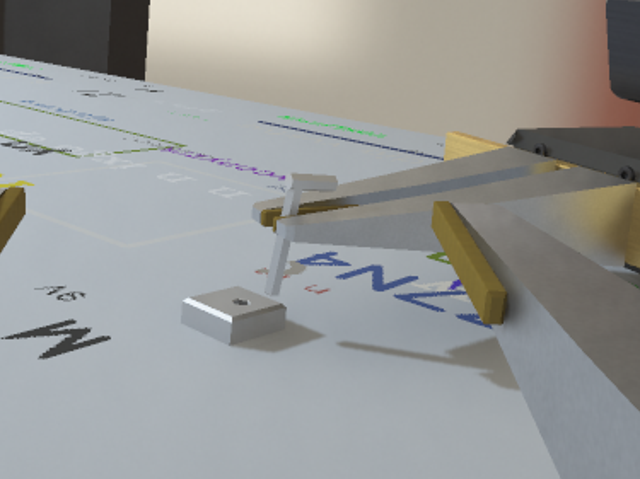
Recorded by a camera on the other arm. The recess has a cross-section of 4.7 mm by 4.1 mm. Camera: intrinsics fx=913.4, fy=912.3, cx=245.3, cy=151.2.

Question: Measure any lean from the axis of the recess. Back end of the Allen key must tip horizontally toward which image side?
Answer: Left
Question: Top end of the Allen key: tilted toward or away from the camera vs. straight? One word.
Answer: toward
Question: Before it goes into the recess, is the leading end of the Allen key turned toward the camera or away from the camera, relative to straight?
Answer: away
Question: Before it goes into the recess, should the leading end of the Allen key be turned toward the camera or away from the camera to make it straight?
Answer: toward
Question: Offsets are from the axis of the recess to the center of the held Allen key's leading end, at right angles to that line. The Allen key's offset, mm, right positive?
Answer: 7.6 mm
